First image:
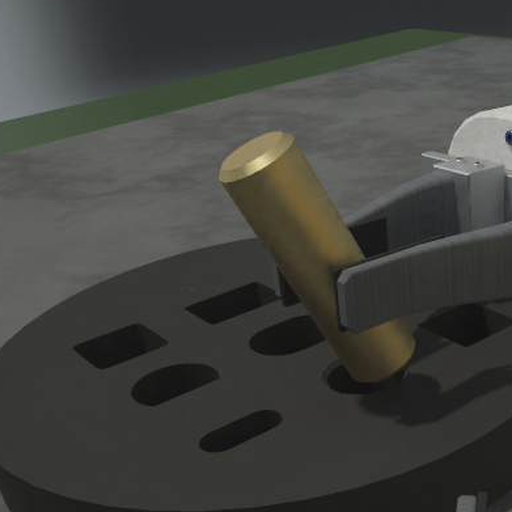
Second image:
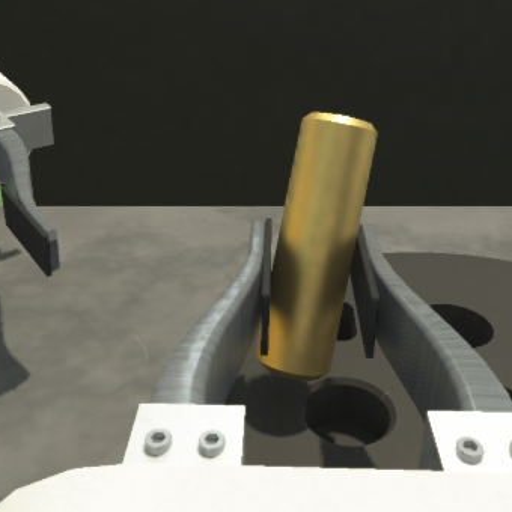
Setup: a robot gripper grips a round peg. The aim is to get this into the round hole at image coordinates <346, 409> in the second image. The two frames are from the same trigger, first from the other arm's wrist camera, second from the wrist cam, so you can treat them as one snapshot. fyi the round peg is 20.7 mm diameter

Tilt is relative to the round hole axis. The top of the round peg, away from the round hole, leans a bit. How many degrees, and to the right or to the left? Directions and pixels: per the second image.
8° to the right
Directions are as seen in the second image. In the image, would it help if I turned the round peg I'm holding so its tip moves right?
Yes
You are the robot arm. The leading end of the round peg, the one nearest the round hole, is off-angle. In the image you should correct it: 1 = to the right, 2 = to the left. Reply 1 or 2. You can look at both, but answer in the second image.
1
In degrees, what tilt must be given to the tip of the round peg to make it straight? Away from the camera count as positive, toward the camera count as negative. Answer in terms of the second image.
+20°
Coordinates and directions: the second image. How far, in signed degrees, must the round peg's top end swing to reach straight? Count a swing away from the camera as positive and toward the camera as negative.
-20°
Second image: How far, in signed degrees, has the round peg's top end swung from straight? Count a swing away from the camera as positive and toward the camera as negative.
+20°
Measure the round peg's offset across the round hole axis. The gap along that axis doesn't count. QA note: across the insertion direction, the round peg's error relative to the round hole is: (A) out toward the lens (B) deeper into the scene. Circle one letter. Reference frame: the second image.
B
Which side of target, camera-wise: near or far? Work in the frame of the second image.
Far.
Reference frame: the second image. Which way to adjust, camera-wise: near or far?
Near.
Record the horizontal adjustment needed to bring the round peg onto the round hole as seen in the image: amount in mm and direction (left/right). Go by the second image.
15.6 mm right
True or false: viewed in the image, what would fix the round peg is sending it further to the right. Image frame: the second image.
True
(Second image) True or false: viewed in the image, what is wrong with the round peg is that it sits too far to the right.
False
